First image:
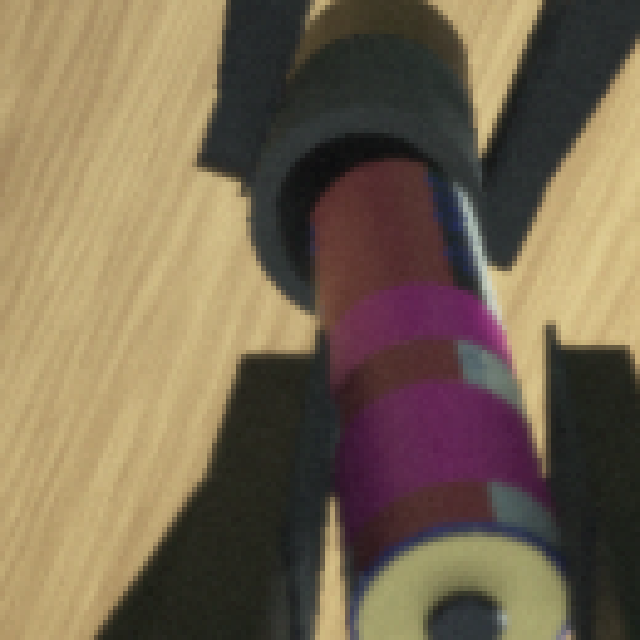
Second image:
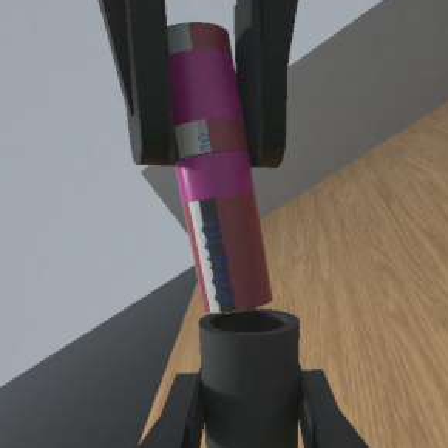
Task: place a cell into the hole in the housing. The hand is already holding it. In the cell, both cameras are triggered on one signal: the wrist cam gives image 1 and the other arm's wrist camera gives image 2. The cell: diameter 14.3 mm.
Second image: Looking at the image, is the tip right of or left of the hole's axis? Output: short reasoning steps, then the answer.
Tip at (239, 306), hole at (249, 320)
Gap along the axis ≈ 3.3 mm
Pushed straight in, it lands at (239, 322)
Its miss has a component of 10.0 px left
Scale that way ≈ 4.82 px/mm
Offset = 10.0 / 4.82 = 2.1 mm
So: left
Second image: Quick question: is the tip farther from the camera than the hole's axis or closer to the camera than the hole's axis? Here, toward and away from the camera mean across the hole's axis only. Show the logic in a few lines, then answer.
The second image: tip at (239, 306), hole at (249, 320)
The first image: tip at (392, 232), hole at (367, 220)
Let g be the gap along the axis, d the offset away from the second image's camera, and s the offset to the right in the second image
s ≈ -2.1 mm
In the second image it looks 2.9 mm out along the axis: 0.96 g + 0.28 d = 2.9
In the first image it looks 0.8 mm out along the axis: 0.32 g + 0.92 d - 0.21 s = 0.8
Solving: g = 3.2 mm, d = -0.7 mm
So: closer
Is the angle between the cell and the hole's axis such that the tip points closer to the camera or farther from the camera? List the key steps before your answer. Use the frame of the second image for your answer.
If it were straight, the cell would be seen about 76° from end-on
It's seen about 83° from end-on
Its back end leans 83 - 76 = 7° farther from the camera, so its tip points closer to the camera
So: closer
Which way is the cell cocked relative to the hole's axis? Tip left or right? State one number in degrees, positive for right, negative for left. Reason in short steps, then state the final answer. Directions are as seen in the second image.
Tip at (239, 306)
50 mm back along its center line: (189, 37)
If it were straight, that would be at (230, 24)
The difference has a component of 43.3 px left
At about 5.75 px/mm, that's 43.3 / 5.75 = 7.5 mm
Its back end leans asin(7.5 / 50) = 9° that way, so its tip points right
So: 9
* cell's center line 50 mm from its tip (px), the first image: (463, 617)
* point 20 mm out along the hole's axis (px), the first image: (359, 302)
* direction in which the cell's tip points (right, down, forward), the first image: [-0.22, -0.51, 0.83]
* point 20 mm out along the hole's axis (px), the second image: (247, 222)
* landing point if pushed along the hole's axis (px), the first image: (393, 220)
